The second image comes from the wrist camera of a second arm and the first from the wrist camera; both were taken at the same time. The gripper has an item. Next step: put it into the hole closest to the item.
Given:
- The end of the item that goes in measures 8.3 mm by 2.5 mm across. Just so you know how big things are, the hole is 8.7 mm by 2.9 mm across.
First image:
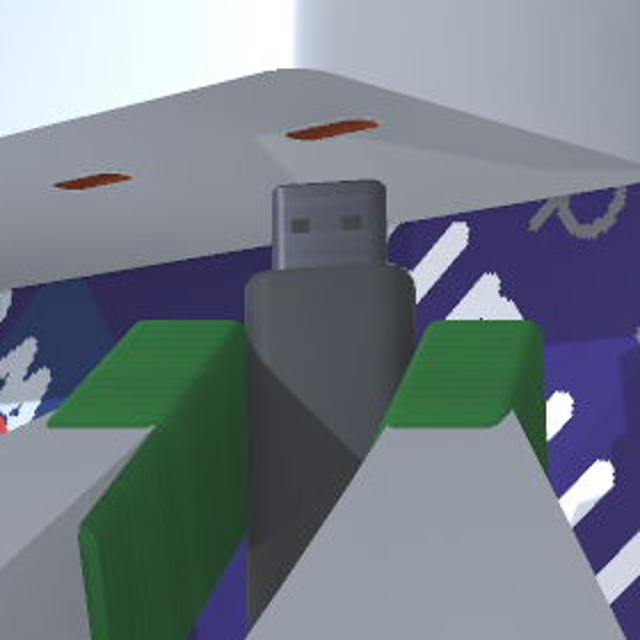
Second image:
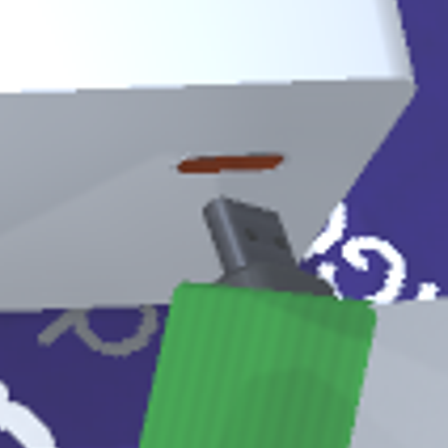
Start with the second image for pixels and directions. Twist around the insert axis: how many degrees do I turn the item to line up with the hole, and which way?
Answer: 36°, counterclockwise
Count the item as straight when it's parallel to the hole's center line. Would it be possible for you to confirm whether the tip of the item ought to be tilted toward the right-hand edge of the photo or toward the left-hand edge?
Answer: It ought to be tilted toward the right-hand edge.
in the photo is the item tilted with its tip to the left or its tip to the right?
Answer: left
